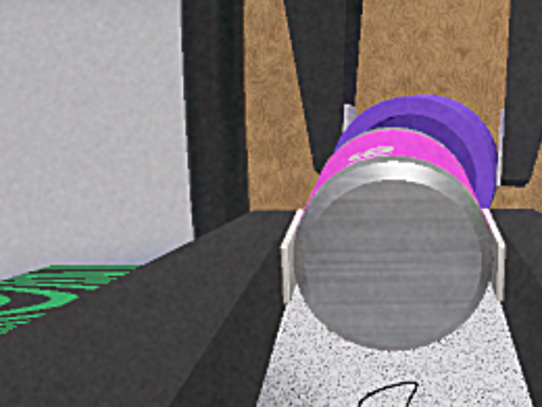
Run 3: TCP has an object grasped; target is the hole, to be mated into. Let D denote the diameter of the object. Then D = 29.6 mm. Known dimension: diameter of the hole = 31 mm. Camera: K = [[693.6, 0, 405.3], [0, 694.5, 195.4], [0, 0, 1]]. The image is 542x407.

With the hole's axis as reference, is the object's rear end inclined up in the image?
no
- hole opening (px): [410, 180]
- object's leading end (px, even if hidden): [393, 201]
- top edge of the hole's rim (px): [410, 114]
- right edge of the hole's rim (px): [476, 182]
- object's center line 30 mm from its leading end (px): [393, 255]
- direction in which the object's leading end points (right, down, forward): [-0.02, -0.26, 0.97]
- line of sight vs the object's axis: 16 degrees

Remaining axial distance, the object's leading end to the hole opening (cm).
Unclear from nearly end-on: about 1.50 to 3.20 cm. A side view would settle it.
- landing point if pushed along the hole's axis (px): [419, 180]
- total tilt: 14 degrees
